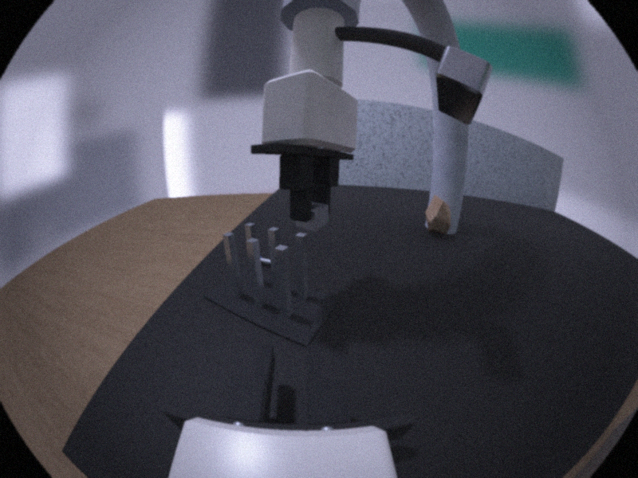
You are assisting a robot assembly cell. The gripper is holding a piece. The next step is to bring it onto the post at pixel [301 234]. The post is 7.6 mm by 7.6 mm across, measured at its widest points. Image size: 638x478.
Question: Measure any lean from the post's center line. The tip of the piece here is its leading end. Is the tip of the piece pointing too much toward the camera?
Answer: No
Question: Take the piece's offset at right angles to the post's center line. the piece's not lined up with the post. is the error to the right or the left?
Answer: to the right
